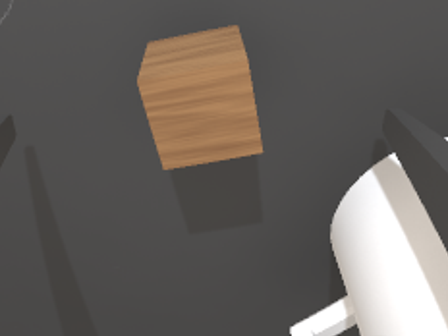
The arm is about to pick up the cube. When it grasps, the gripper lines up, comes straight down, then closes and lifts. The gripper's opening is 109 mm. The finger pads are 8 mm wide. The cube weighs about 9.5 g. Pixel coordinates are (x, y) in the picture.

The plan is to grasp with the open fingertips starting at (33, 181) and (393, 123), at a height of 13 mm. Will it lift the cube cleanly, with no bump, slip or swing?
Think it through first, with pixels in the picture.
Way in: clear.
Between the pads: nothing. They close 3 mm to the side of it.
Answer: No.
